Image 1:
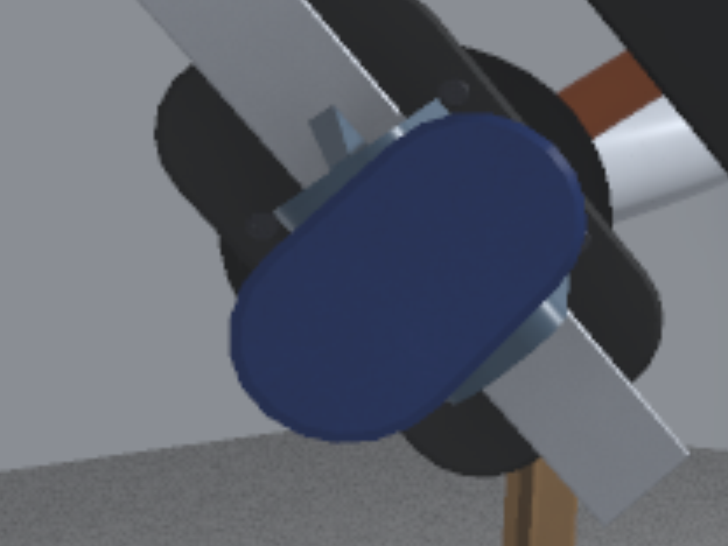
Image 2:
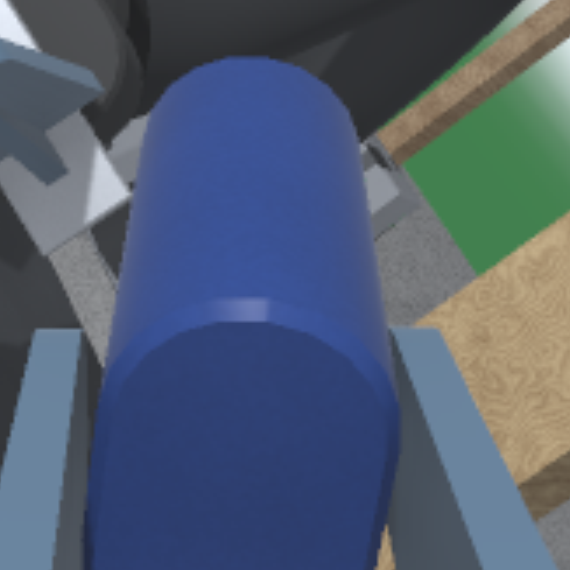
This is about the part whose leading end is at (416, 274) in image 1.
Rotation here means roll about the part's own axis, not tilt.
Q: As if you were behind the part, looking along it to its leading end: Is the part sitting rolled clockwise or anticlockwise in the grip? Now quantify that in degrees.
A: clockwise, 7 deg

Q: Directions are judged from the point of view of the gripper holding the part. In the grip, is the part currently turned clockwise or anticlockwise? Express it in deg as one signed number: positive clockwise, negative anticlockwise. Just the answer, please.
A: +7

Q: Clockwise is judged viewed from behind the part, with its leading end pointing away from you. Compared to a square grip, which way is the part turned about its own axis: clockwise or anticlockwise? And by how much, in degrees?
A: clockwise, 7 deg
